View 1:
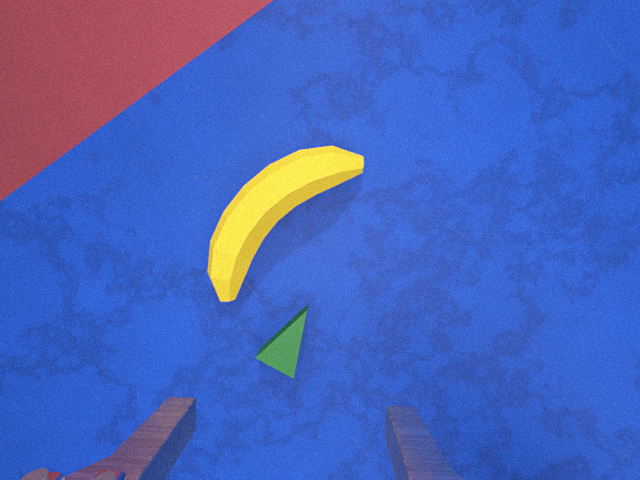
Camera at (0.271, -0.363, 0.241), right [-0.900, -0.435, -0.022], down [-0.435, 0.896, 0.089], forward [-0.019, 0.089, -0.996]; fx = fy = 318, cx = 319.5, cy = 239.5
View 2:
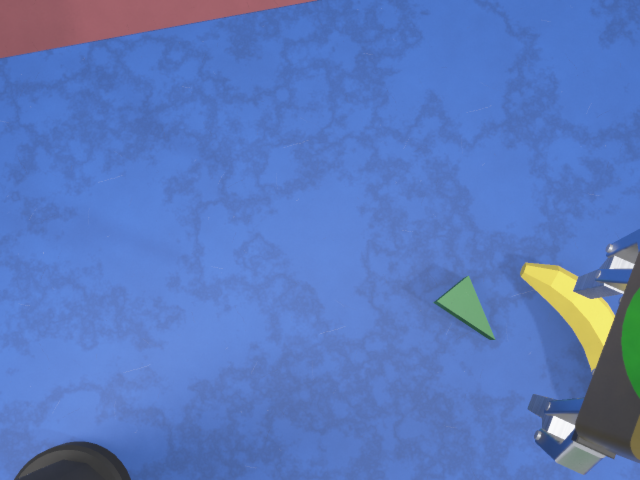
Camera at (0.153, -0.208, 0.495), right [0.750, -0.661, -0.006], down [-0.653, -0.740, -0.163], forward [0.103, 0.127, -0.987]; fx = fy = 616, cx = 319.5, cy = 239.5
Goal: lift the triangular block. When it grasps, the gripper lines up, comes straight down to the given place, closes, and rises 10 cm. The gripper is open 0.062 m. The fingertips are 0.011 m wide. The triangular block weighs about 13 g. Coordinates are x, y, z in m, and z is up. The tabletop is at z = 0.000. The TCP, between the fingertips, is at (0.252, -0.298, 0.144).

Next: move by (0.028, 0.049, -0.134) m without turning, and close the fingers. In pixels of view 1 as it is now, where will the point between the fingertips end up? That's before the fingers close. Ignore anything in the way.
(250, 342)

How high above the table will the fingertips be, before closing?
0.009 m

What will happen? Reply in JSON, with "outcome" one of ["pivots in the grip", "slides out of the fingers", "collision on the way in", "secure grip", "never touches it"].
{"outcome": "collision on the way in"}

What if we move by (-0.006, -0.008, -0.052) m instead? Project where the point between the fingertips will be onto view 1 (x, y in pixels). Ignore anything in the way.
(320, 340)

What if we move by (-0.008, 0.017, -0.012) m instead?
(294, 445)
